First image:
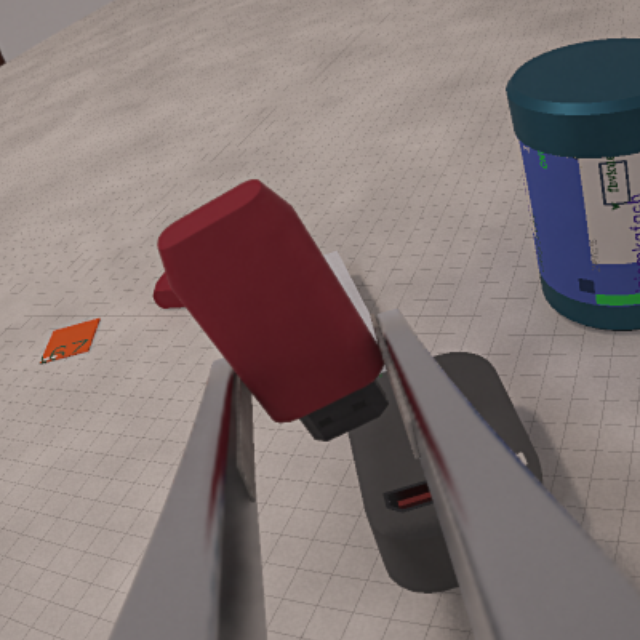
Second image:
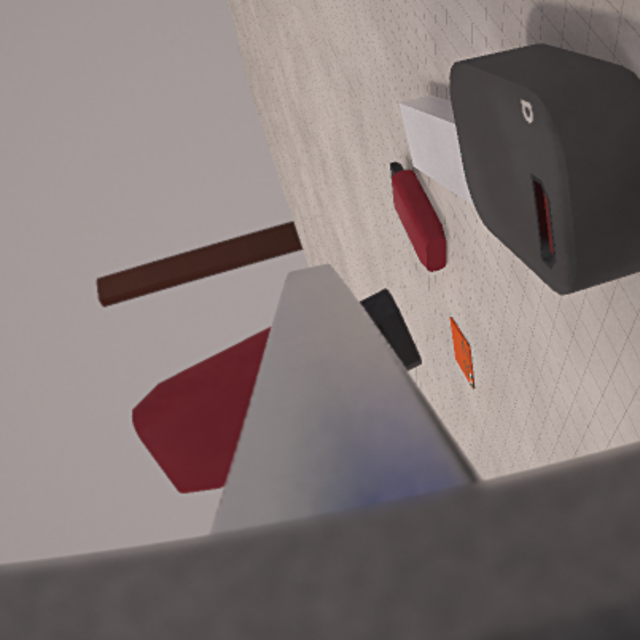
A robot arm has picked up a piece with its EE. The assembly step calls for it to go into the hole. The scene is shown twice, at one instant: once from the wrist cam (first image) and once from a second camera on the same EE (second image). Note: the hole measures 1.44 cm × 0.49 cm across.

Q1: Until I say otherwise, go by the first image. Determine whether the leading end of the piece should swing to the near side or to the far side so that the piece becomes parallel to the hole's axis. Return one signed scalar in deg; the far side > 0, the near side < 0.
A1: -0.8
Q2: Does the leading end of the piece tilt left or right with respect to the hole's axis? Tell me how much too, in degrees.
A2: Right, 11.7°
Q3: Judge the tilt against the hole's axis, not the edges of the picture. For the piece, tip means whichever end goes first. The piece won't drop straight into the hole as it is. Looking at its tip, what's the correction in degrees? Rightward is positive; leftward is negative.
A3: -11.7°
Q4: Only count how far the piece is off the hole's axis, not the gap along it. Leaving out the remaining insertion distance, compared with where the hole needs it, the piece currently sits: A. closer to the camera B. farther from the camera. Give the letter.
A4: A
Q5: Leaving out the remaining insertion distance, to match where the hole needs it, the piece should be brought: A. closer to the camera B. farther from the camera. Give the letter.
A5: B
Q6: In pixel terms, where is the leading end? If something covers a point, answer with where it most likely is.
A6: [351, 421]
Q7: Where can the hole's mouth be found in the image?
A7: [425, 493]
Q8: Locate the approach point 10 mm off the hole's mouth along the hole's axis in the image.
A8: [415, 458]
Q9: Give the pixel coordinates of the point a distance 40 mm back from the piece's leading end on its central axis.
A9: [226, 240]
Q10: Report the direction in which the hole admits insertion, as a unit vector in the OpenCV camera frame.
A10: [0.33, 0.80, 0.50]
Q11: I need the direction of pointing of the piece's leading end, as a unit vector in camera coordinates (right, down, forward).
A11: [0.51, 0.71, 0.48]
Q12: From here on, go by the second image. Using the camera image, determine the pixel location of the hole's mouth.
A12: [544, 224]
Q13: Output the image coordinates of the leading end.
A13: [407, 328]
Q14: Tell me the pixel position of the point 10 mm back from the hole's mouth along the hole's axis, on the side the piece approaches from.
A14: [489, 239]
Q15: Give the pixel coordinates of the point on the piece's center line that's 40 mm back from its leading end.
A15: [184, 439]
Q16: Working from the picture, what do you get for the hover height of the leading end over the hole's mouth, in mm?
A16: 27 mm
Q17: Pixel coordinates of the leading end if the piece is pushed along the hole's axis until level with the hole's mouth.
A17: [562, 282]
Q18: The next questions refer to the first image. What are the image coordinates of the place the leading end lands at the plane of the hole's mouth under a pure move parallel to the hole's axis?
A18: [386, 523]
